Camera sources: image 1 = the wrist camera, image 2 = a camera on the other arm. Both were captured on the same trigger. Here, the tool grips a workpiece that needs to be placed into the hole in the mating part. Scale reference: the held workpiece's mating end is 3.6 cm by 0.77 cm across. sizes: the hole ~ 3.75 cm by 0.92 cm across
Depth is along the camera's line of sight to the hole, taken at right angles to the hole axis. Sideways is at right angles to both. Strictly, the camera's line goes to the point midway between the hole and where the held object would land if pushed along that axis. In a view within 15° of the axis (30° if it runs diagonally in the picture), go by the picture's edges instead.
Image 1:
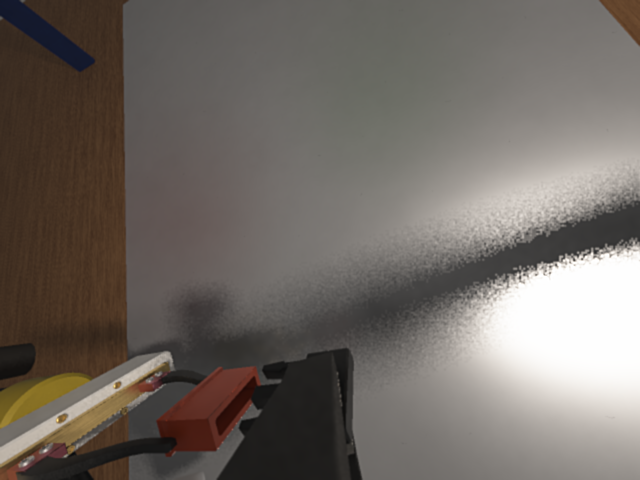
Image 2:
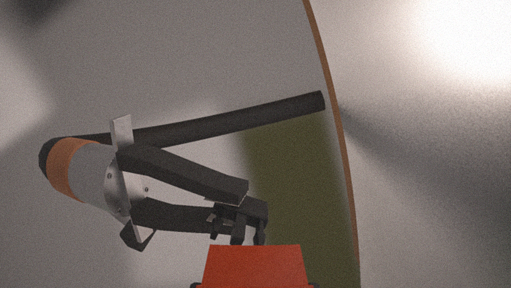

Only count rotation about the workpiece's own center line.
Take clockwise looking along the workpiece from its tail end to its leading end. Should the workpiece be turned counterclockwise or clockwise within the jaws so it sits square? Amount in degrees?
clockwise, 21°
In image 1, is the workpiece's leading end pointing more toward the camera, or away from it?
away
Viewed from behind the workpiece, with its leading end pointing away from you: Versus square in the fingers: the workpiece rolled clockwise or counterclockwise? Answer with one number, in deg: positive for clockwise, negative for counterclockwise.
-21
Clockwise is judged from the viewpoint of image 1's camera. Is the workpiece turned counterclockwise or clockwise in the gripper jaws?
counterclockwise
